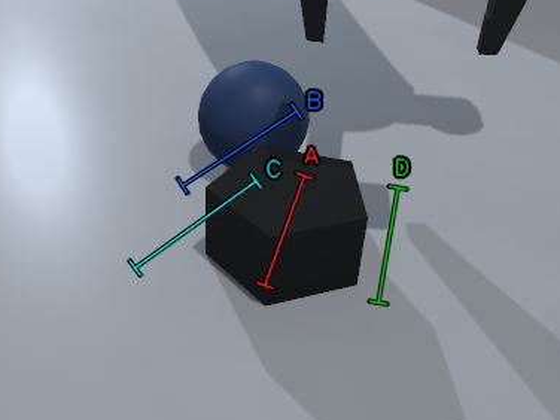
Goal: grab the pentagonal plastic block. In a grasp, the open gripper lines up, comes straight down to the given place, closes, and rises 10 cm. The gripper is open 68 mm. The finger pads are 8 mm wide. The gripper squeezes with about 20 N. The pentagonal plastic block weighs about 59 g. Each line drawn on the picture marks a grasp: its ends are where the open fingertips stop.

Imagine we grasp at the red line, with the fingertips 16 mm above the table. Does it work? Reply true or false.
true
